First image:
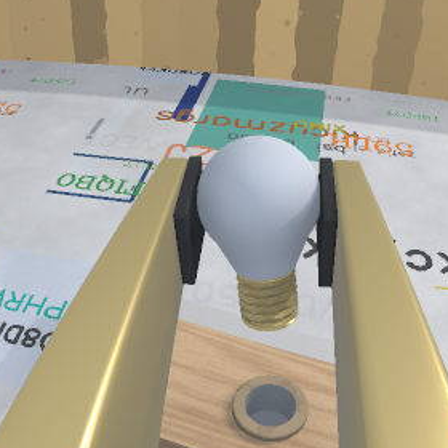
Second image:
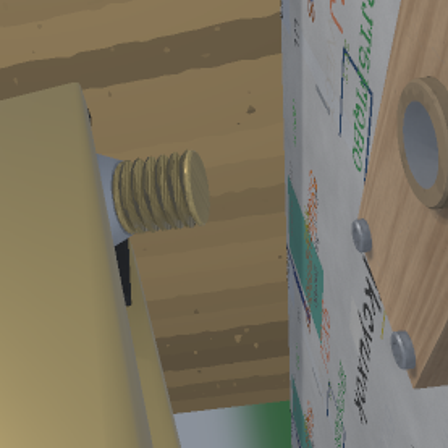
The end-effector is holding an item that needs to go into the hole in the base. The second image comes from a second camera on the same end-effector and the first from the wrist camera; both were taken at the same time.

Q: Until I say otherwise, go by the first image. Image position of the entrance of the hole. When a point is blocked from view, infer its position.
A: x=270, y=404
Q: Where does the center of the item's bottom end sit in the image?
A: x=270, y=315
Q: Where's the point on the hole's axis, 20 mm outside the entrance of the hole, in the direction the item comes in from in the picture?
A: x=275, y=354
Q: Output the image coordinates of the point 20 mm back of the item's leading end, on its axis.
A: x=261, y=227
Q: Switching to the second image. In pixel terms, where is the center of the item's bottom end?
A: x=200, y=187
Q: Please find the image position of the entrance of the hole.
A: x=419, y=145
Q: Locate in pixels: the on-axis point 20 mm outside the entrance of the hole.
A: x=275, y=168
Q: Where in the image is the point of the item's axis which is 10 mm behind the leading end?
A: x=137, y=196
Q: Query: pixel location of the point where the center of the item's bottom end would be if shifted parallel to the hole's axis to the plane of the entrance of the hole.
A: x=415, y=152
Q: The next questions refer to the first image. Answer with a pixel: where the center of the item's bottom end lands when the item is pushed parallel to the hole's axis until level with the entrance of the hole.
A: x=263, y=401
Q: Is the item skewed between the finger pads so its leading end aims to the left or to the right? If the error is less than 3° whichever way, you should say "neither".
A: right
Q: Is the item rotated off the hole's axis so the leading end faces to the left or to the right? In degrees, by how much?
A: 9° right
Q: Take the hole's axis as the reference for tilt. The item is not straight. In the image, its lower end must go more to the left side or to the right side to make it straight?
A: left
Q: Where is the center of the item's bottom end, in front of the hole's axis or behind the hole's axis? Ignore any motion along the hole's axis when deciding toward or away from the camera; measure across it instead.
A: behind
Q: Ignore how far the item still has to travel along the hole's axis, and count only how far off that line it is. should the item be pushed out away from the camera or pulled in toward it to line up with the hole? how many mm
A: pulled in toward the camera, 0.9 mm
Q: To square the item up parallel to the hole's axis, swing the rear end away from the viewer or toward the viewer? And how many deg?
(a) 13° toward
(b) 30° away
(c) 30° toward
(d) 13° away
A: a
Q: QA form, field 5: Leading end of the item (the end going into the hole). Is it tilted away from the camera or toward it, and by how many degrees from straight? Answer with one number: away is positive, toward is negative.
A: -13°
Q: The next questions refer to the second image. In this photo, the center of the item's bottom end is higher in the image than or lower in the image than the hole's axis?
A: lower
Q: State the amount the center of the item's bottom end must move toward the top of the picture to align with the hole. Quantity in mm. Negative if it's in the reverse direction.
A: 0.9
